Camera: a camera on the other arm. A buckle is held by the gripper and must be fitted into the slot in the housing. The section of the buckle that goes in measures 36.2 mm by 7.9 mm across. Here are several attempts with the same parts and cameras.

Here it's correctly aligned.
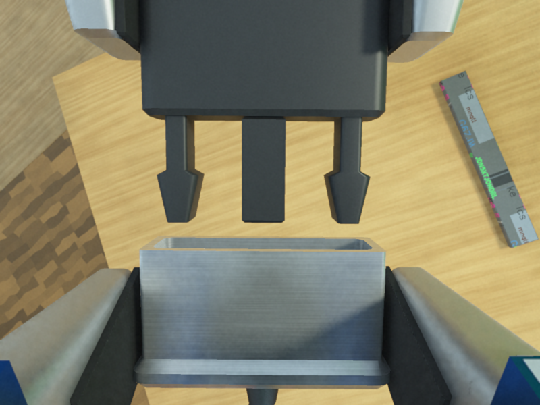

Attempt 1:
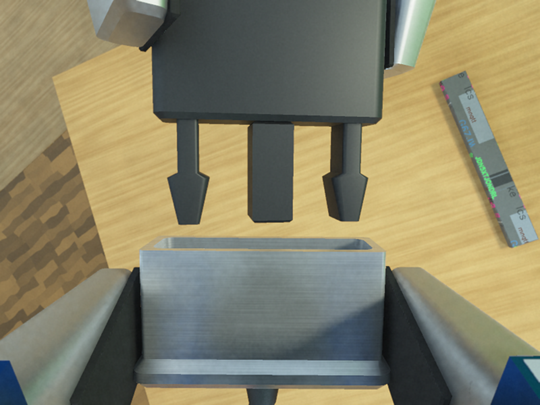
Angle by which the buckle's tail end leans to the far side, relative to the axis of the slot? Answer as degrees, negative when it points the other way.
0
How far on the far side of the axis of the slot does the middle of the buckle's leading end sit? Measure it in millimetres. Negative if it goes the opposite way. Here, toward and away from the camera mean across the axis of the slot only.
3
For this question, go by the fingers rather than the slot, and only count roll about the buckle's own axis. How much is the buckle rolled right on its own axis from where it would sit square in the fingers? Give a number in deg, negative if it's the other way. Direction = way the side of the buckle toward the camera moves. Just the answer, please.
-22
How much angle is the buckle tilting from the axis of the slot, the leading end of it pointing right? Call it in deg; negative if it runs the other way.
0
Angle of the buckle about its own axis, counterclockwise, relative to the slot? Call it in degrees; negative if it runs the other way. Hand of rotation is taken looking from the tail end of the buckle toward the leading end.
10
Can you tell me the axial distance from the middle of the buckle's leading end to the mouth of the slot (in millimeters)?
4 mm

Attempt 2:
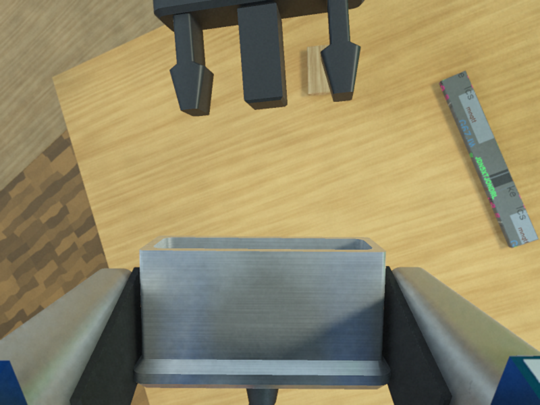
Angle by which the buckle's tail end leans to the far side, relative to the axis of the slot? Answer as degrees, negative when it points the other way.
4
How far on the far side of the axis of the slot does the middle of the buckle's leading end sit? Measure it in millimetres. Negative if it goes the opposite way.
8
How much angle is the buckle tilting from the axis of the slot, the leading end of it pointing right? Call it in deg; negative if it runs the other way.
5
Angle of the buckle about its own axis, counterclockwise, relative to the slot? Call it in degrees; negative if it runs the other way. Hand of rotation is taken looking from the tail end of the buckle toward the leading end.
-9
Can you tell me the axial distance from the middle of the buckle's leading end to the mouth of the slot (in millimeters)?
25 mm

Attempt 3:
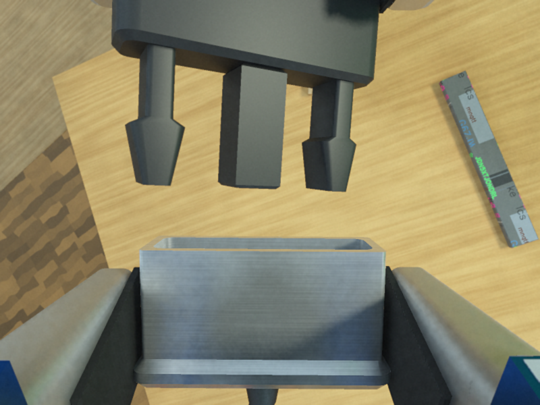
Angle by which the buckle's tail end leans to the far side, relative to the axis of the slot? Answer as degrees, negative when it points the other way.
1
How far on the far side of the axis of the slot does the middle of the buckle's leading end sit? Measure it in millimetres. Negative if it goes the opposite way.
-8
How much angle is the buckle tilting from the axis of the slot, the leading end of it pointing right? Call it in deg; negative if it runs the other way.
-3
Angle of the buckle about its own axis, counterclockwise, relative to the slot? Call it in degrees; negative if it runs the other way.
26
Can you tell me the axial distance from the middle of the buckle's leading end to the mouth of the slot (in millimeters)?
11 mm

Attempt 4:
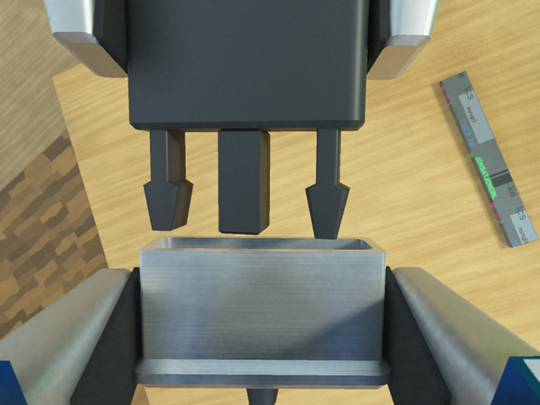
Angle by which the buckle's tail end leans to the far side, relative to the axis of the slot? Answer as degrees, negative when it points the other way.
0
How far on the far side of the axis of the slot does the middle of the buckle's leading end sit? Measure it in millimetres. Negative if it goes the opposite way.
0
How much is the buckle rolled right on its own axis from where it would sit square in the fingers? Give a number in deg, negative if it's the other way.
-12
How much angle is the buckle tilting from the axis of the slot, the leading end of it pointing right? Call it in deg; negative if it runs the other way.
0
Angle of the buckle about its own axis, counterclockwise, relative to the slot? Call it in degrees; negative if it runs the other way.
-12
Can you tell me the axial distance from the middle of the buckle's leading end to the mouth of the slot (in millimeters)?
2 mm

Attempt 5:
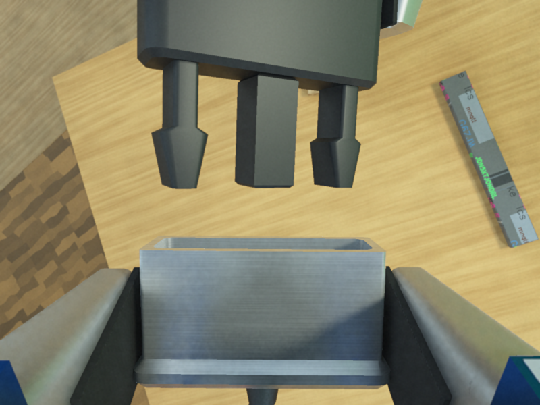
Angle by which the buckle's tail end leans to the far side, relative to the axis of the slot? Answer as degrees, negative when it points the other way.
-1
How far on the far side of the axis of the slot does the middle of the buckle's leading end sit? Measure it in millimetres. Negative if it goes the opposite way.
-3
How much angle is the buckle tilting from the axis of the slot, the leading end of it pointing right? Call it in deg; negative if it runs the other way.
-2
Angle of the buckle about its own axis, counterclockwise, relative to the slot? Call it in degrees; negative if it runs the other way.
28
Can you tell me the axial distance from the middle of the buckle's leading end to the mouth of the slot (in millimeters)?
10 mm

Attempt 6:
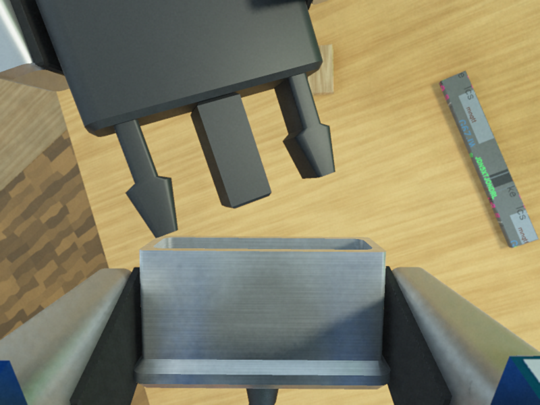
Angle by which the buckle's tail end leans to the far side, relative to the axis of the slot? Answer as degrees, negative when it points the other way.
-1
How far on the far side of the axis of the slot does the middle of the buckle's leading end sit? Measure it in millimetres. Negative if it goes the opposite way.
-1
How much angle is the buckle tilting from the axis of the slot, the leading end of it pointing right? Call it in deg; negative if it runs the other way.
18
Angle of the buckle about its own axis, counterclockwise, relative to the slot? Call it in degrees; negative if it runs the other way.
20
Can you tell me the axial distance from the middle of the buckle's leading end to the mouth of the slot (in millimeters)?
8 mm

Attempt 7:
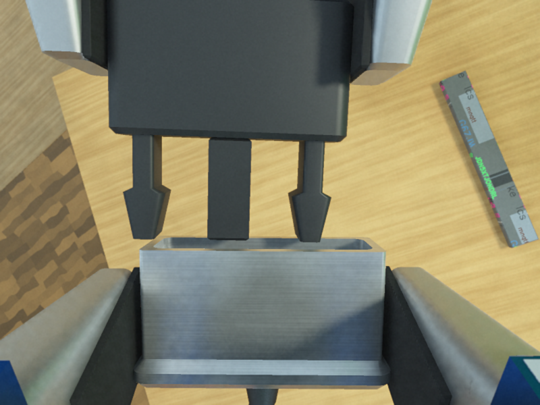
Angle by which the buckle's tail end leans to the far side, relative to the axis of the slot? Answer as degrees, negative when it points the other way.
-1
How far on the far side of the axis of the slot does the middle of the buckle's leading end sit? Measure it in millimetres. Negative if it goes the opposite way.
2
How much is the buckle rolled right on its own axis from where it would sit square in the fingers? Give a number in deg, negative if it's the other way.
4
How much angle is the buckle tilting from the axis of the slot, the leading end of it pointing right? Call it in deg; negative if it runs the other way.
-1
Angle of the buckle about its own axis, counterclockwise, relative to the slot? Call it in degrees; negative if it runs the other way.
4
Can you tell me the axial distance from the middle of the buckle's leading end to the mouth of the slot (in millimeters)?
1 mm
